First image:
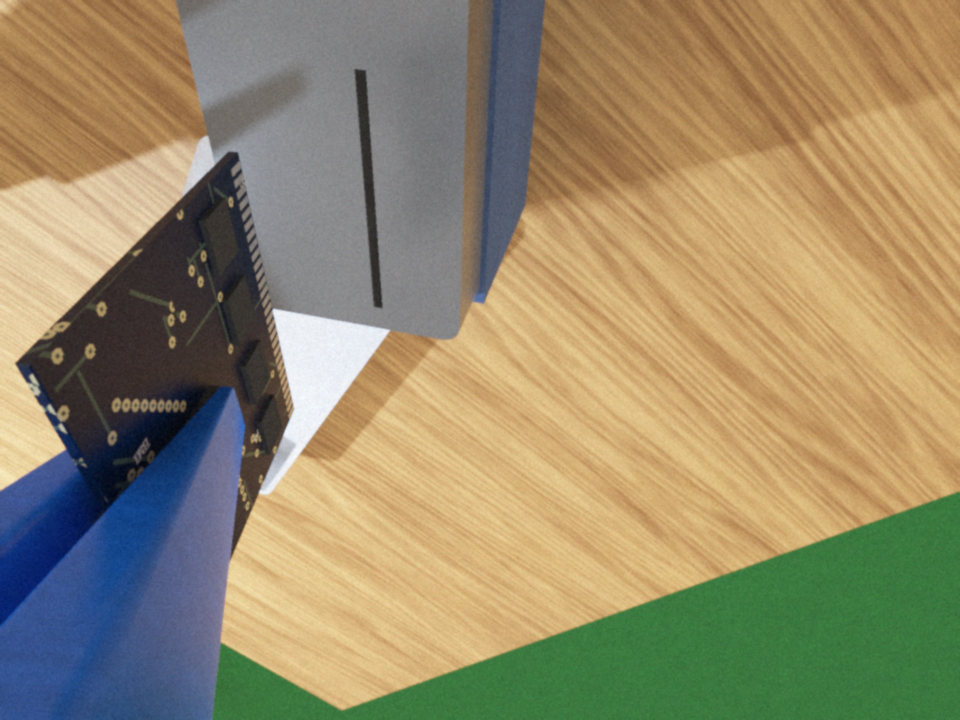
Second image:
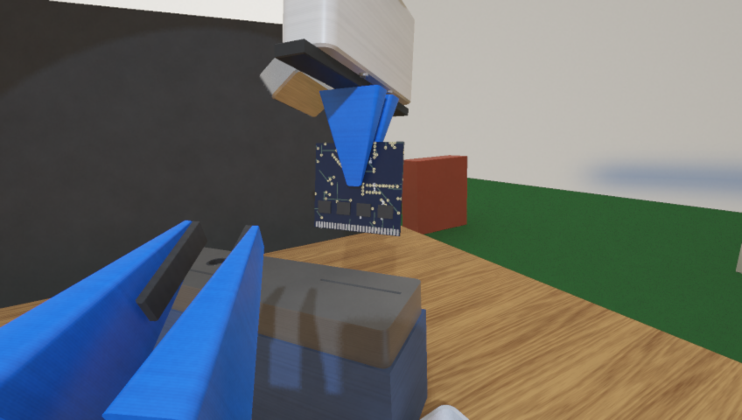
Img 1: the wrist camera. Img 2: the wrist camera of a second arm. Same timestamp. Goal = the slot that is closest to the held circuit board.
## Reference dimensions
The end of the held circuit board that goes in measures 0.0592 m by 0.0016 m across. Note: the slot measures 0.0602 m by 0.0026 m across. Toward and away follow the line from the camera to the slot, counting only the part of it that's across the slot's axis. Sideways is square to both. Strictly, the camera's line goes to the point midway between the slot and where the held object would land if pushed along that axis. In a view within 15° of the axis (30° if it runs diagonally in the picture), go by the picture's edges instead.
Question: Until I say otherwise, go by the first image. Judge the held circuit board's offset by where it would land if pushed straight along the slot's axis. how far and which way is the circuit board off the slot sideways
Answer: 2.2 mm left
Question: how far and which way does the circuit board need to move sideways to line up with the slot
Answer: 2.2 mm right
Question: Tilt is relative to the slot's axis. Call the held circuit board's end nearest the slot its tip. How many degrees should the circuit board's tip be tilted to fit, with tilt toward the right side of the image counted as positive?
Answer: 8°
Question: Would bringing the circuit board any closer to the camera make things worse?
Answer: No
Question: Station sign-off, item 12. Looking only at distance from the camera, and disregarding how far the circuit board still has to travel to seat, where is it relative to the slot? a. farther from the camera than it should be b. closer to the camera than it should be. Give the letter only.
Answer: a
